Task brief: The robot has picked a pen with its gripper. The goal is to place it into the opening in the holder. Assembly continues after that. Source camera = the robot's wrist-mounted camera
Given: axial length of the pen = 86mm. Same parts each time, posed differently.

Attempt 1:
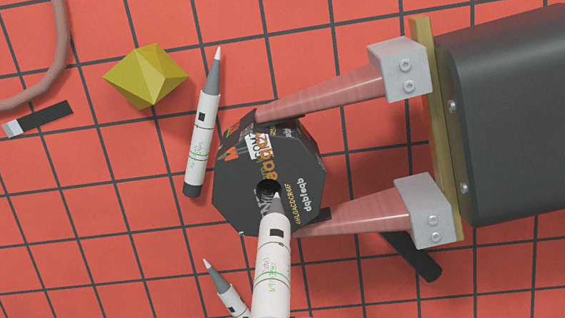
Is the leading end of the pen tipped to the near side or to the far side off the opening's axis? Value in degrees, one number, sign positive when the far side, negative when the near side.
-5.9

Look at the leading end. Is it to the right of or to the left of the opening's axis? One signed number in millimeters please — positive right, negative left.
3.3

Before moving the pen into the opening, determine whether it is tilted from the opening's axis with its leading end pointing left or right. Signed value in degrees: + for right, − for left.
2.3

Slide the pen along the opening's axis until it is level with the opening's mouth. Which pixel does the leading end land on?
(276, 183)

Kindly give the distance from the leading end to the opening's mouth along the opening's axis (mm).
10.5 mm

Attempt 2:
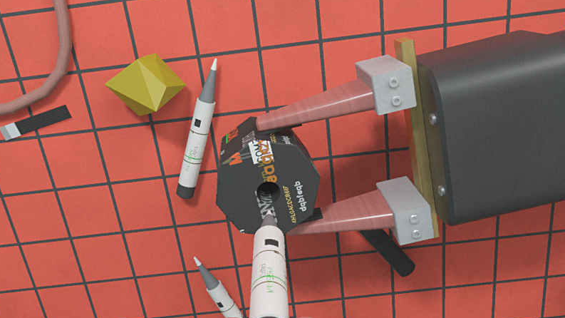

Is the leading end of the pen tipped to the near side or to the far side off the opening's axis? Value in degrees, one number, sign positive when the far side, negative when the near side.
0.7

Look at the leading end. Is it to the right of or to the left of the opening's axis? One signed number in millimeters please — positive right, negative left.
-1.2

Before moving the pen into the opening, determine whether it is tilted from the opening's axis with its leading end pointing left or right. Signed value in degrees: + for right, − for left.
4.2

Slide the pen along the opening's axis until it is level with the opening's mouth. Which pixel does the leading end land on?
(264, 185)

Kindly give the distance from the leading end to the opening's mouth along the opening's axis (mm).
29.5 mm

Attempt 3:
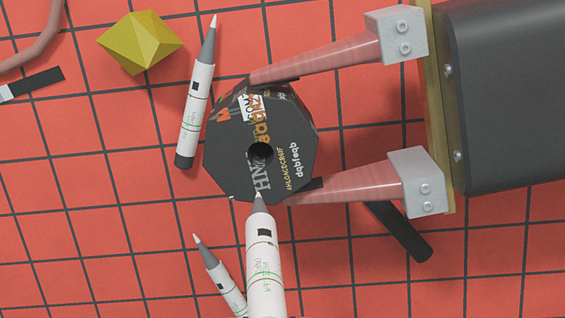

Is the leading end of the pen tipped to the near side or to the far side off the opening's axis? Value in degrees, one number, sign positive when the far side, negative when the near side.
-6.1

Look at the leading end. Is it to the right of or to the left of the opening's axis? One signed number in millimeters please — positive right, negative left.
-0.2

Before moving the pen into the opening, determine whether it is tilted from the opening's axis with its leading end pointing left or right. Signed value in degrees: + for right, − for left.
-3.5

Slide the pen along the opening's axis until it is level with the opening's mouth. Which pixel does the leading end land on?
(258, 180)

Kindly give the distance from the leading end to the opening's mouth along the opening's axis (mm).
13.6 mm

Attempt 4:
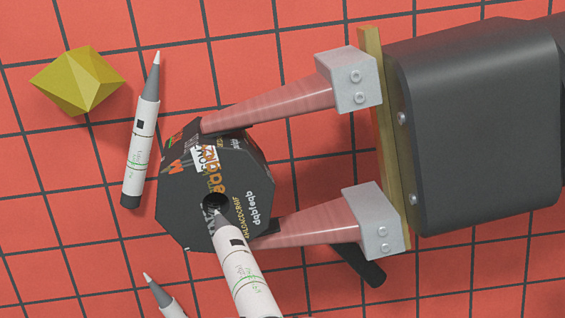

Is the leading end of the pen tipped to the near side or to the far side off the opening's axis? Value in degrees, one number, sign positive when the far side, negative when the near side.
-0.8

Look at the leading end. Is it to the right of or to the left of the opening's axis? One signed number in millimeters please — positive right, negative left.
-0.3

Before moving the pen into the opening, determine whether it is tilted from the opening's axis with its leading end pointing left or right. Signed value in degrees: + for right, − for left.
-8.3

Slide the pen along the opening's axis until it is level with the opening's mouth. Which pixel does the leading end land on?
(215, 208)

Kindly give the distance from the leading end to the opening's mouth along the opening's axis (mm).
2.1 mm

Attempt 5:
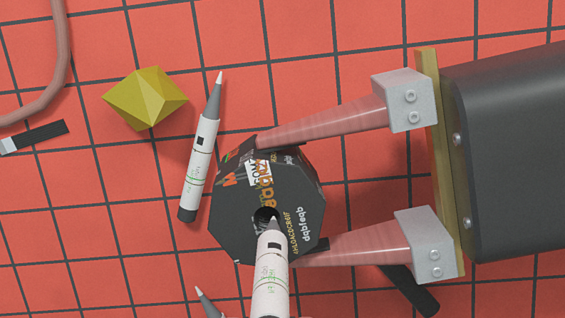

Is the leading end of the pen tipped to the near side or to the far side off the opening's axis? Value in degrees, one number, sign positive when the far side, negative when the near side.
-0.9

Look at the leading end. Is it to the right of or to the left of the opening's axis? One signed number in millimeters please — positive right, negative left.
2.7

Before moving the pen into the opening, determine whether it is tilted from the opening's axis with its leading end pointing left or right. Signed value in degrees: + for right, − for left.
1.3

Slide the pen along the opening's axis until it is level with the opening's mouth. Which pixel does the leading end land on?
(273, 216)

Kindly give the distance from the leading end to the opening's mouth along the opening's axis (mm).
0.4 mm
